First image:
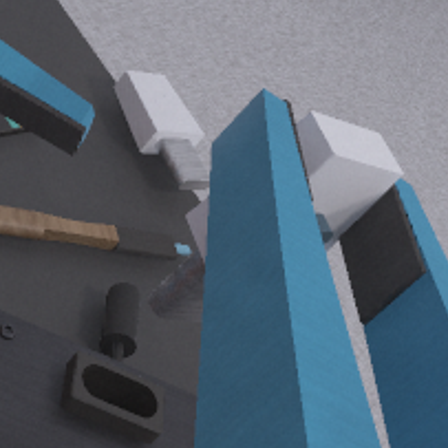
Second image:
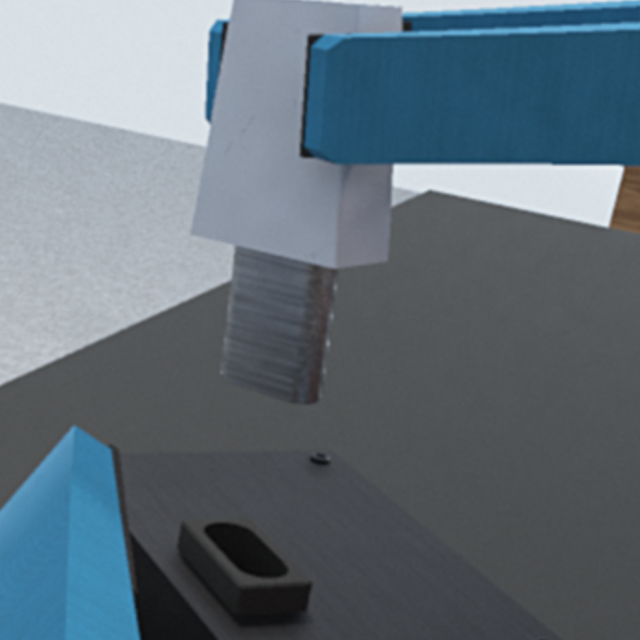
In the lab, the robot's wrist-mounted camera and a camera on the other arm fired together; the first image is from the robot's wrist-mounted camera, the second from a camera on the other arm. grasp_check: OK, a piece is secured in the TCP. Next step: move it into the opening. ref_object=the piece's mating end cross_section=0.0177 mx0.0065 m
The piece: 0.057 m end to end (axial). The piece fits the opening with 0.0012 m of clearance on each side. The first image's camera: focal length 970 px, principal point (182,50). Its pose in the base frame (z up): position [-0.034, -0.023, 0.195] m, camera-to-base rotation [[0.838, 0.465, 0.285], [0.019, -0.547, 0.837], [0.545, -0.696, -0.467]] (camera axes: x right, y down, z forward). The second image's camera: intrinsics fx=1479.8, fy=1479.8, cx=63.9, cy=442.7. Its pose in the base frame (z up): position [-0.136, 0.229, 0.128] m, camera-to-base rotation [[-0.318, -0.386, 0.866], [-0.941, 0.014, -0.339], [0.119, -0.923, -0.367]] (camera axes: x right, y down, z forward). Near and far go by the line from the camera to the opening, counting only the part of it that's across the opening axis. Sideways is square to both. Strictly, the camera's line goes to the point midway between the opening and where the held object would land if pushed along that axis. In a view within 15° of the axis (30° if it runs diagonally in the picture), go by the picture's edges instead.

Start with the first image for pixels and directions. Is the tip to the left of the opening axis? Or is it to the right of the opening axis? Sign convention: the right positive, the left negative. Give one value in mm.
-3.4
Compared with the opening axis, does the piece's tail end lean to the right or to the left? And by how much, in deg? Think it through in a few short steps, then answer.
Tip at (178,308)
50 mm back along its center line: (334,165)
If it were straight, that would be at (319,159)
The difference has a component of 14.5 px to the right
At about 5.25 px/mm, that's 14.5 / 5.25 = 2.8 mm
Its tail end leans asin(2.8 / 50) = 3° that way, so its tip points to the left
Answer: 3 degrees right
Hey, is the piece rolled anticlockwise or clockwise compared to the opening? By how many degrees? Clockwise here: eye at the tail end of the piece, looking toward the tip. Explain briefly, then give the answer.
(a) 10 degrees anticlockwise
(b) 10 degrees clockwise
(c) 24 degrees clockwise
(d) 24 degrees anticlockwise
Across its tip, its midline runs from (174,296) to (183,320)
Matched to the opening, that would run from (178,297) to (178,319)
So it's rolled about 24° anticlockwise
Answer: d
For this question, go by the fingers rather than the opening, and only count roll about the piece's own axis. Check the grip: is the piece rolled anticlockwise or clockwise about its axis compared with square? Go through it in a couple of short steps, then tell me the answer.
Across its tip, its midline runs from (174,296) to (183,320)
Square in the fingers, that would run from (178,297) to (178,319)
So it's rolled about 25° anticlockwise
Answer: anticlockwise
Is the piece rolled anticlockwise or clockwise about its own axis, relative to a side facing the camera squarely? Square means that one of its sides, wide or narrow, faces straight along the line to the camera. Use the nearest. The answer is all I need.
clockwise
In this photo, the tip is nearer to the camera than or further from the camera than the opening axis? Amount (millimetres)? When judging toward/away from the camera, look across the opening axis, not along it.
0.6 mm further
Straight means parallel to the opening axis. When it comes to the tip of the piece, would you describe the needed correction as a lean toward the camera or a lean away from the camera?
Away
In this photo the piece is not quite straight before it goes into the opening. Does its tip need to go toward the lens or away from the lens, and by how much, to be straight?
Away from the lens, 3°
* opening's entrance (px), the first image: (120,390)
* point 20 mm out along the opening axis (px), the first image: (167,342)
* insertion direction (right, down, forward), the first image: [-0.55, 0.70, 0.47]
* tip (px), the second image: (269,389)
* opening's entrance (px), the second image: (245,549)
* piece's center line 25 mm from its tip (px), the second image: (289,225)
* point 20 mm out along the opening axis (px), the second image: (266,434)
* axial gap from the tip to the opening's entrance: 28.5 mm
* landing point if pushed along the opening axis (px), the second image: (239,557)
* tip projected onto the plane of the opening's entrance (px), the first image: (111,378)
